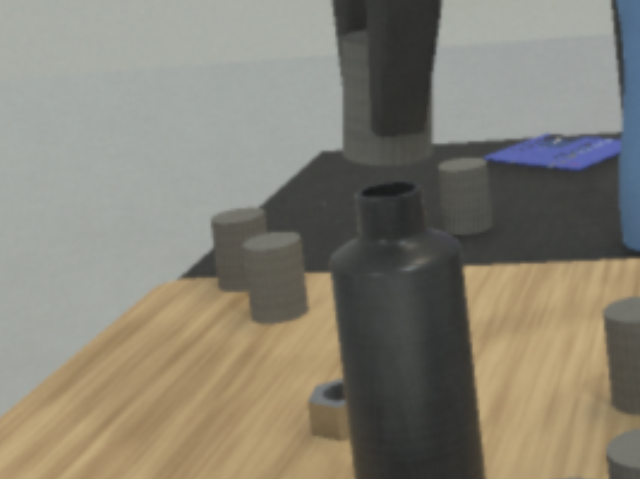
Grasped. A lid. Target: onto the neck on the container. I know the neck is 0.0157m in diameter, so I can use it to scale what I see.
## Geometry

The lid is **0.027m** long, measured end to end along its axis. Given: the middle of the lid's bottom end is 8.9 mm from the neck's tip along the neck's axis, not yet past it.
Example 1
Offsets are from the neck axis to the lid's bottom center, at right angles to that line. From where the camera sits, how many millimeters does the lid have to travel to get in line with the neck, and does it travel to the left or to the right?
0.9 mm, to the left
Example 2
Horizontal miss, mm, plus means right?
0.9 mm
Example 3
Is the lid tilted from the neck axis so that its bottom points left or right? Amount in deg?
5° left
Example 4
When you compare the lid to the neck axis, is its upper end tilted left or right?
right
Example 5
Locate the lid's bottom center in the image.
[388, 152]
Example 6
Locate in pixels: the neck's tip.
[388, 190]
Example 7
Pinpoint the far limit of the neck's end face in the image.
[387, 181]
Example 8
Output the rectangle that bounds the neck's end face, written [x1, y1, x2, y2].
[354, 180, 422, 199]
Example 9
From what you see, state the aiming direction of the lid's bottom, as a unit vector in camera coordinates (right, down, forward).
[0.00, 0.99, 0.13]
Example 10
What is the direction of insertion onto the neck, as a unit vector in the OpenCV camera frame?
[0.10, 0.99, 0.09]
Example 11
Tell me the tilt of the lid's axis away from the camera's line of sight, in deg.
74
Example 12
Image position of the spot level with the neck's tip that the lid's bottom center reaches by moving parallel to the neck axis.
[392, 189]
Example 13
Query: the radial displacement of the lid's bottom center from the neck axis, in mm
0.9
